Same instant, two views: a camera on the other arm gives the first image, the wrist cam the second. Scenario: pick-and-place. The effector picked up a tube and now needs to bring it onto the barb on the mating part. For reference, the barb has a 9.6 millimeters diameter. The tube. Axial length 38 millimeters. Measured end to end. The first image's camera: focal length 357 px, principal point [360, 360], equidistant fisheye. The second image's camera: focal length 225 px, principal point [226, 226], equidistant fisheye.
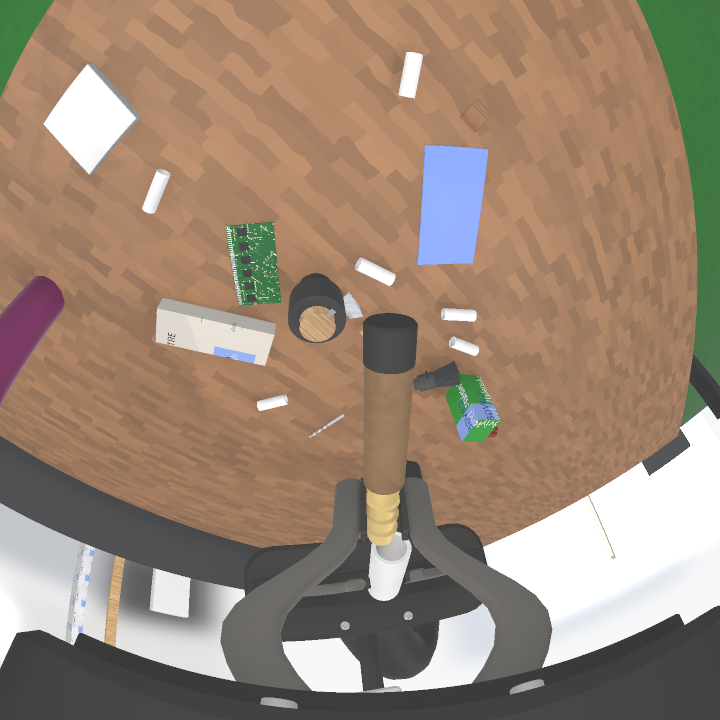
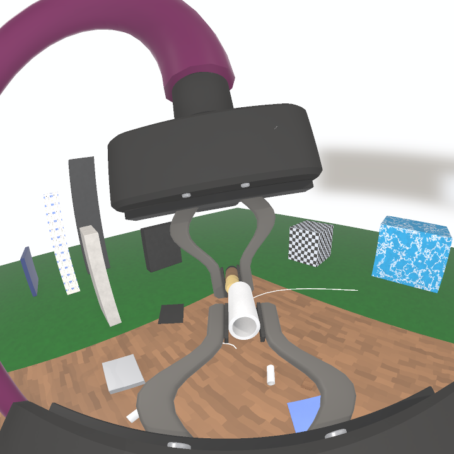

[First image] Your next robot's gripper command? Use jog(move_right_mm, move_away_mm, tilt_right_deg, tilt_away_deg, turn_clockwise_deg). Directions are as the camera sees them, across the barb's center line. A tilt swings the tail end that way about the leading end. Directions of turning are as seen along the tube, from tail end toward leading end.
jog(-3.7, -1.0, 2, -9, 0)
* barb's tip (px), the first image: [380, 536]
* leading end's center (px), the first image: [391, 547]
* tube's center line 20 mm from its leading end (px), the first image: [387, 570]
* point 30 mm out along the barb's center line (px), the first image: [377, 582]
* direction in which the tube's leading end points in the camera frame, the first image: [0.01, -0.83, -0.55]
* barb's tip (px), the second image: [232, 289]
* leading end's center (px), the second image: [239, 292]
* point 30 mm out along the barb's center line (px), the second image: [233, 304]
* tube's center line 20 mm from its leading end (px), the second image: [241, 308]
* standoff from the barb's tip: 7.1 mm
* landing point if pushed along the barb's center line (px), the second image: [239, 289]
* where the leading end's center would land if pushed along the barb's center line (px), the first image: [392, 534]
